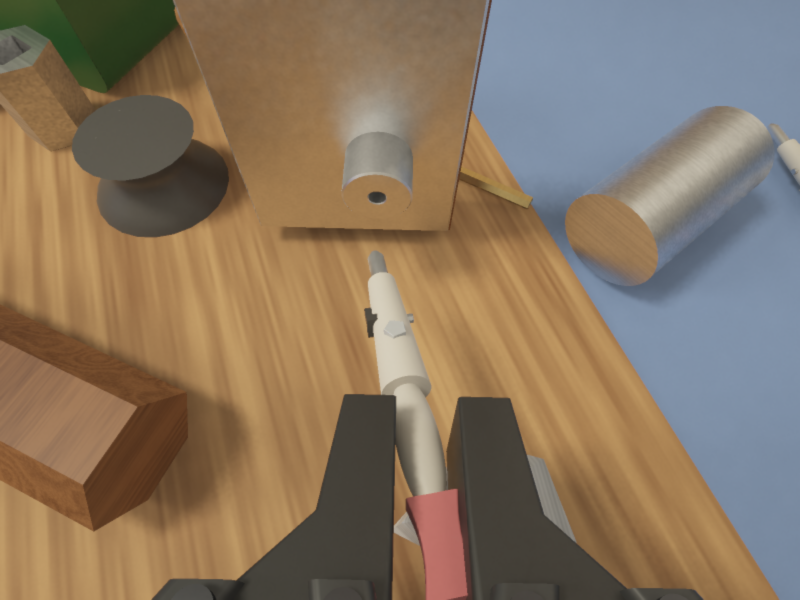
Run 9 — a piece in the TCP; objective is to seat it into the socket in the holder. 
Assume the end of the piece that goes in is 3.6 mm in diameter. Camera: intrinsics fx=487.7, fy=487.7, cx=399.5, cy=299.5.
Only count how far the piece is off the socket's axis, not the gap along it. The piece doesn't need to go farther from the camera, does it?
No, it doesn't.
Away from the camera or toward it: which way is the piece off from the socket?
away
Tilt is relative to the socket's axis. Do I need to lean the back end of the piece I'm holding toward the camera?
No.
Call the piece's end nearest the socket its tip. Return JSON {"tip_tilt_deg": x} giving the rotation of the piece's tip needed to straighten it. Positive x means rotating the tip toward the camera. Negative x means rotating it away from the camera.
{"tip_tilt_deg": 19}
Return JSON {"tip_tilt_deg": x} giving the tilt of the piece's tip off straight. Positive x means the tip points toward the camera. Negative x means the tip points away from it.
{"tip_tilt_deg": -19}
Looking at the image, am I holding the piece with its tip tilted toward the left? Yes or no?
Yes
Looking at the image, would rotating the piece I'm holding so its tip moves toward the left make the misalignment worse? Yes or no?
Yes
